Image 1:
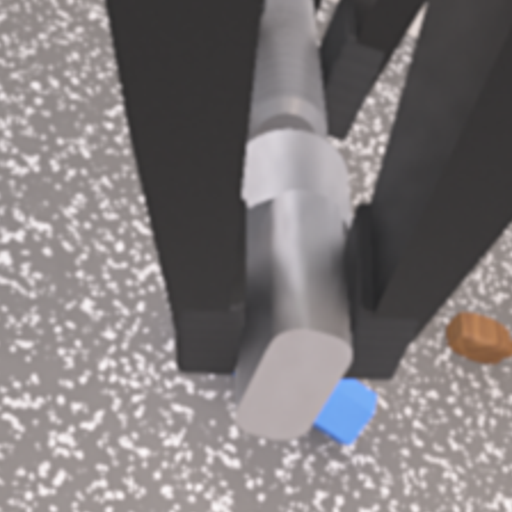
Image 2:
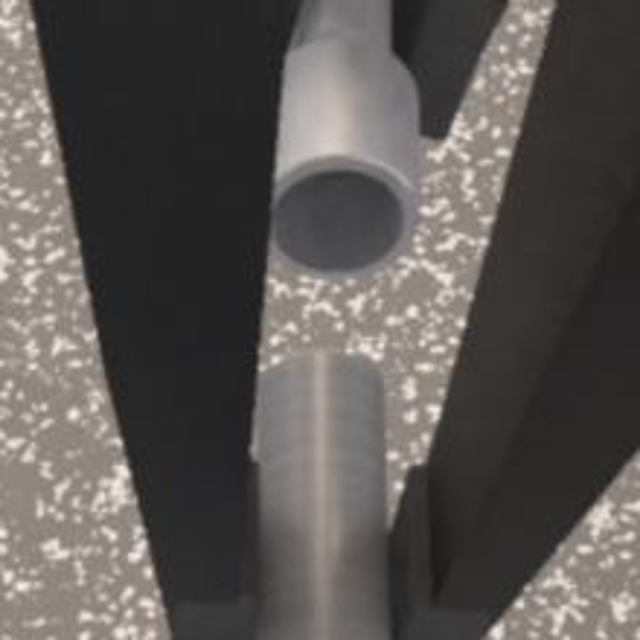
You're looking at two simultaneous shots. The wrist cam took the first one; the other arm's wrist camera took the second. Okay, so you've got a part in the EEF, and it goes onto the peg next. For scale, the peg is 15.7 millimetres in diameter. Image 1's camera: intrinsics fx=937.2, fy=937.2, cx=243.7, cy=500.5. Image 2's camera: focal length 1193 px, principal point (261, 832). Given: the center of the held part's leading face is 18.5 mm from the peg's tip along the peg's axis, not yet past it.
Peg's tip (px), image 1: (284, 143)
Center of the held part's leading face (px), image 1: (287, 183)
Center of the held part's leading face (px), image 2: (337, 223)
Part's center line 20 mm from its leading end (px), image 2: (337, 92)
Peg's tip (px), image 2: (320, 378)

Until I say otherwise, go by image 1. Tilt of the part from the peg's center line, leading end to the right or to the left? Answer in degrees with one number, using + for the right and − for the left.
2

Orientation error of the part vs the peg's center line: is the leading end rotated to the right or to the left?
Right
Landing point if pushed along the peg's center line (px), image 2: (338, 358)
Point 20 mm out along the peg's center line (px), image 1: (288, 210)
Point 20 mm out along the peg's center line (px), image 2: (319, 236)
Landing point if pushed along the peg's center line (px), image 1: (283, 121)

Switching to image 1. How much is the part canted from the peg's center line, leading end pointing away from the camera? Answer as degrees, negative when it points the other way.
-2

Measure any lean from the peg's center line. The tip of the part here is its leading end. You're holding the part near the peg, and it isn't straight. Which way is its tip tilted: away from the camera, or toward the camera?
toward
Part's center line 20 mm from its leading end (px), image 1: (288, 263)

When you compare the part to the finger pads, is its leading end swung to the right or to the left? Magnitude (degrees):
Right, 1°

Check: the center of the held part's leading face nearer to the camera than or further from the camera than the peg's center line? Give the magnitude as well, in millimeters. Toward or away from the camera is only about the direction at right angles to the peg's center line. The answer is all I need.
Nearer, 4.3 mm

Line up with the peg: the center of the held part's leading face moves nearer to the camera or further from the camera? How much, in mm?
Further, 4.3 mm

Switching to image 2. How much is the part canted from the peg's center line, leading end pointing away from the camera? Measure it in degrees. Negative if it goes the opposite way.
-2

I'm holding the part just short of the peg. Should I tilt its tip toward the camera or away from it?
Away from the camera.

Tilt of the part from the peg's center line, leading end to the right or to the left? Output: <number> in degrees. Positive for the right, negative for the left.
-1
